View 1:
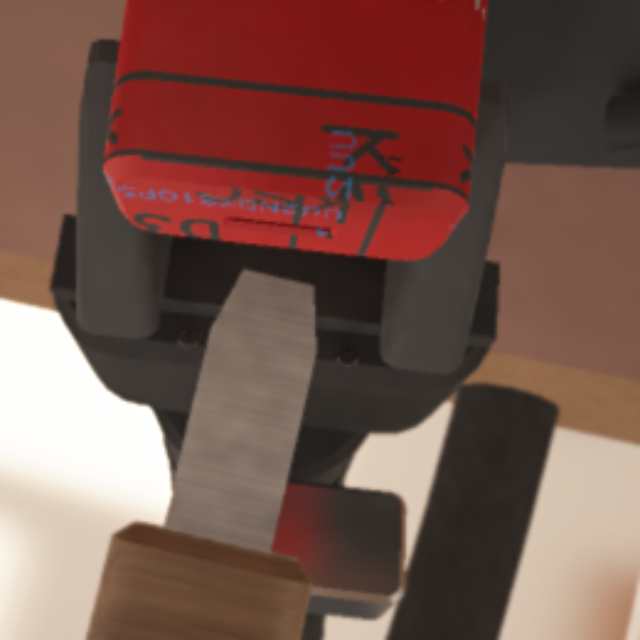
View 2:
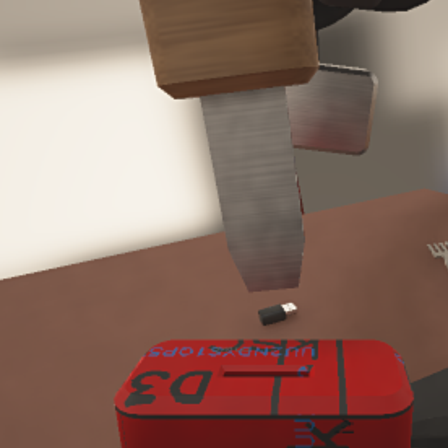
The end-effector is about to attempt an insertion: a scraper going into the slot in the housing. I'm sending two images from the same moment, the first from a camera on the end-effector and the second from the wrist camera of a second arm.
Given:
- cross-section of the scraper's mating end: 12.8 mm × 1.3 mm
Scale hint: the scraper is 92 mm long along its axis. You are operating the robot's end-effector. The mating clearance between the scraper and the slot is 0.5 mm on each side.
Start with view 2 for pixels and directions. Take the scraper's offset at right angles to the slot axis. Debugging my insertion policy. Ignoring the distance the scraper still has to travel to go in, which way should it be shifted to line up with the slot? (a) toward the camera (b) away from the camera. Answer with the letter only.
a

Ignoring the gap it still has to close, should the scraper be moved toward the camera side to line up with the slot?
Yes

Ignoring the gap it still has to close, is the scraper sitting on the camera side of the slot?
No

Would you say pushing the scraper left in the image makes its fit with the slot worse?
No

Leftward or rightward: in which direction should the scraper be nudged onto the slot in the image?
Leftward

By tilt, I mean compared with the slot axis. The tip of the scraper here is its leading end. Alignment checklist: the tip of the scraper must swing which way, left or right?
left

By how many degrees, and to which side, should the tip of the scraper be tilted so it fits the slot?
6.6° to the left
